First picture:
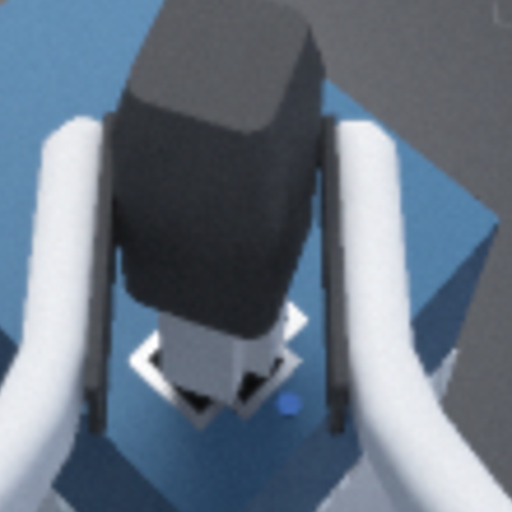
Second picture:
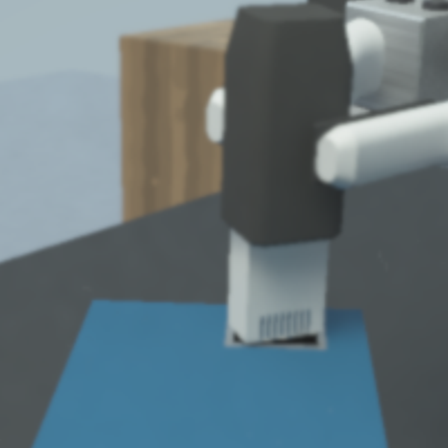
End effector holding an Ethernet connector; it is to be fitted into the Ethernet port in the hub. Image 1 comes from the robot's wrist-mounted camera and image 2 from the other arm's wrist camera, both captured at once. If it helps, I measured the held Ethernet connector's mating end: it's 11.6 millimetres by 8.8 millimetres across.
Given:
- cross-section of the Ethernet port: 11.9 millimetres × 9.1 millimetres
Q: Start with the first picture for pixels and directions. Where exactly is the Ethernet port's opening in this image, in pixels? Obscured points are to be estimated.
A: (218, 339)

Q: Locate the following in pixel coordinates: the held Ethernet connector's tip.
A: (219, 333)

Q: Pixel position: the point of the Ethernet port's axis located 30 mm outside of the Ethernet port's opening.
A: (235, 173)

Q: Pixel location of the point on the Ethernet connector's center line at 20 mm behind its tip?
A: (219, 219)

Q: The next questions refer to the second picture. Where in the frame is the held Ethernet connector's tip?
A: (275, 328)

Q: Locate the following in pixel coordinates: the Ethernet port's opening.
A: (275, 335)

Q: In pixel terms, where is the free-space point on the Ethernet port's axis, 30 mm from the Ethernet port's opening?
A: (285, 121)

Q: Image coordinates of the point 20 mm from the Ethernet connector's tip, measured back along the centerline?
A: (281, 191)

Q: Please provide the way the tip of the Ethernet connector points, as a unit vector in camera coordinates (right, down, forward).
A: [-0.02, 0.88, 0.48]

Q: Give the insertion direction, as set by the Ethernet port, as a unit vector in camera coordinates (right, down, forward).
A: [-0.02, 0.90, 0.43]

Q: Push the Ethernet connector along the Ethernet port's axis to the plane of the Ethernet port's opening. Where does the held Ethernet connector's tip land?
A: (274, 335)

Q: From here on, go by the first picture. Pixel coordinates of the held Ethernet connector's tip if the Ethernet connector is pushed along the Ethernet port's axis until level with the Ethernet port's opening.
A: (219, 338)

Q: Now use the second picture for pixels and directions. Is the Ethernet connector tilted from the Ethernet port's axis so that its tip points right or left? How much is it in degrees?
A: 0°

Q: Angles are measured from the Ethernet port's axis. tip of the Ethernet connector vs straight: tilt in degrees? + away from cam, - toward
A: +3°

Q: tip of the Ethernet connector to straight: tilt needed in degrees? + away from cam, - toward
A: -3°

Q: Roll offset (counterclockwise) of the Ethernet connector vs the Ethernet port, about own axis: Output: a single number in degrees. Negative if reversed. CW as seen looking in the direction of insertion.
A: 23

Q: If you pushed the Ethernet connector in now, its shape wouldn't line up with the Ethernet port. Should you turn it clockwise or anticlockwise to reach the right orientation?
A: Turn it clockwise.
